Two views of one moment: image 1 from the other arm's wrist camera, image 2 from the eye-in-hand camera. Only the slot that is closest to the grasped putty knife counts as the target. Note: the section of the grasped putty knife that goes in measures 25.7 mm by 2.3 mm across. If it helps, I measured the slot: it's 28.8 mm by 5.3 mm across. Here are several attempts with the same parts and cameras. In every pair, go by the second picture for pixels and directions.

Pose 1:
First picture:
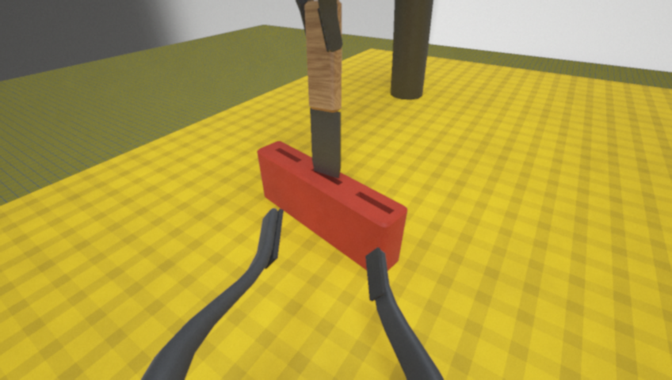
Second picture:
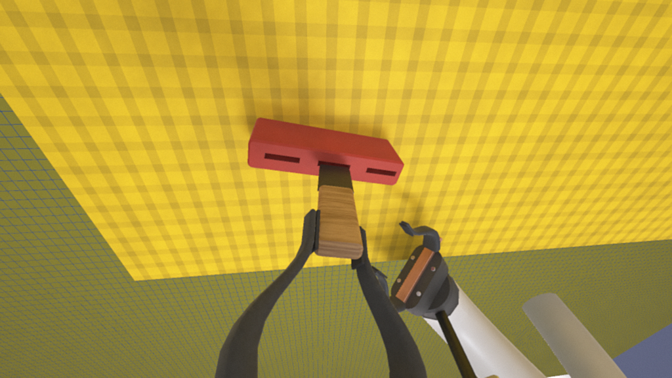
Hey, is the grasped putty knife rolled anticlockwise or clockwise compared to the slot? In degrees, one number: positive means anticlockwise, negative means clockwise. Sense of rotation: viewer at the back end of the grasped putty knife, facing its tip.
5

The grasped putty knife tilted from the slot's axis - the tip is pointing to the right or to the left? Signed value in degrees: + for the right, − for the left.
4

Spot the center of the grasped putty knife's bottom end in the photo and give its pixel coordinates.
(334,166)

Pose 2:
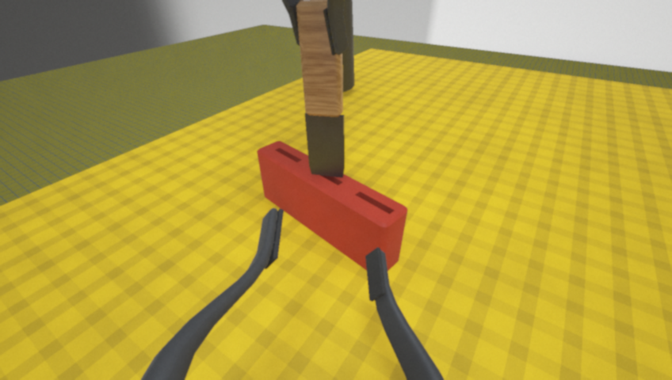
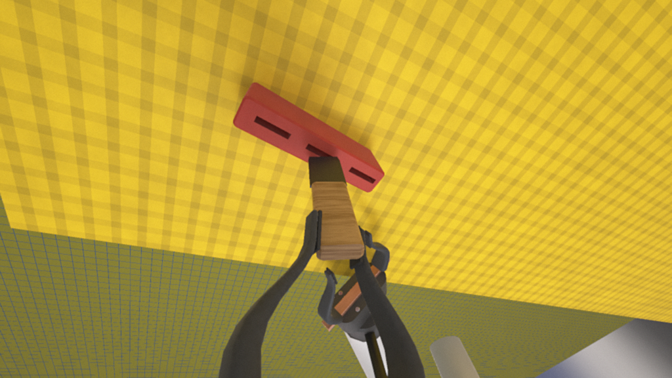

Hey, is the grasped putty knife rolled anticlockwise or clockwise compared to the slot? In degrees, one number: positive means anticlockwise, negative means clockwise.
30

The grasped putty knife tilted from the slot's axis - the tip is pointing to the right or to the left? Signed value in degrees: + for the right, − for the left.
1

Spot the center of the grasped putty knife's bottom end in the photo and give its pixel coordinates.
(323,157)

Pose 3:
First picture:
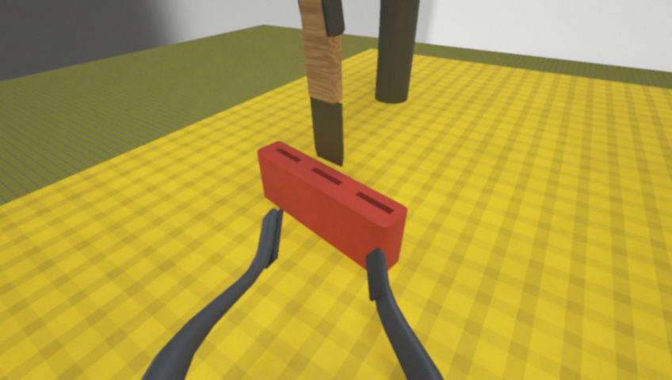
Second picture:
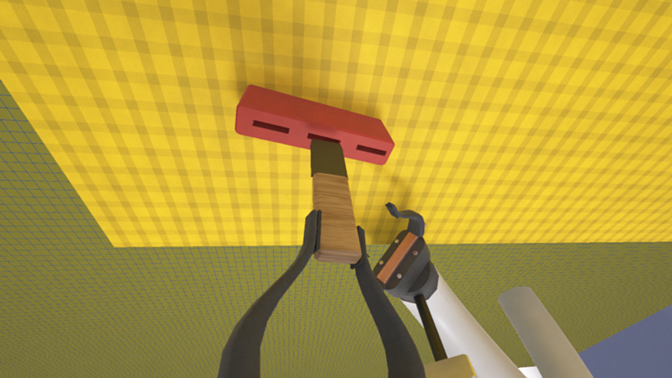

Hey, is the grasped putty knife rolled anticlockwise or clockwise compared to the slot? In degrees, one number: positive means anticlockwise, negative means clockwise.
3

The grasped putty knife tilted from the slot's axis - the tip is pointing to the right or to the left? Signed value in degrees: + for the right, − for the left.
1

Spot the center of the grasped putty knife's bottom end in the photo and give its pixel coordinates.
(326,141)

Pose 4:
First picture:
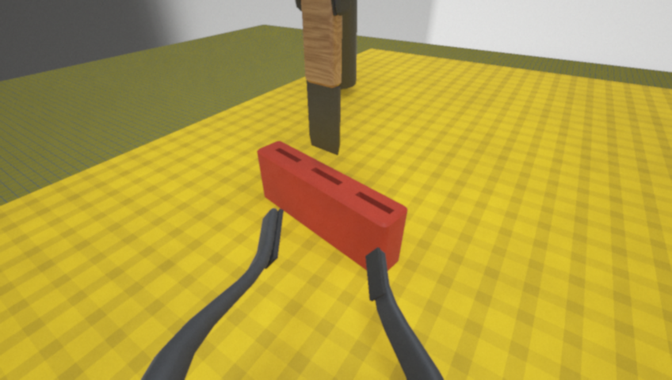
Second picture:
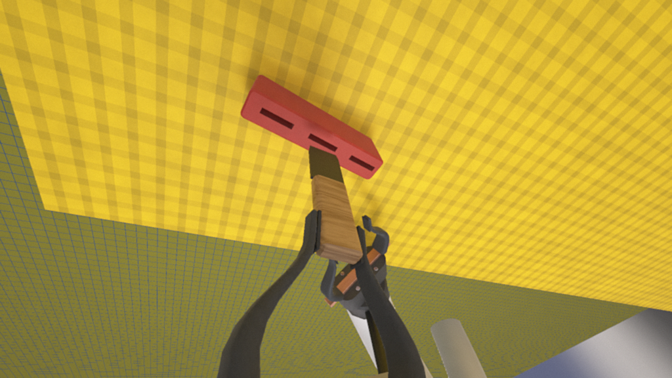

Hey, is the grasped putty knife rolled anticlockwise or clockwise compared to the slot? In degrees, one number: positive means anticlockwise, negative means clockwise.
6

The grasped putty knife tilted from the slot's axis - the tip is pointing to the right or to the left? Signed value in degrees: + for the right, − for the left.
0

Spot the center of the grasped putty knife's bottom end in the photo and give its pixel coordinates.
(323,150)
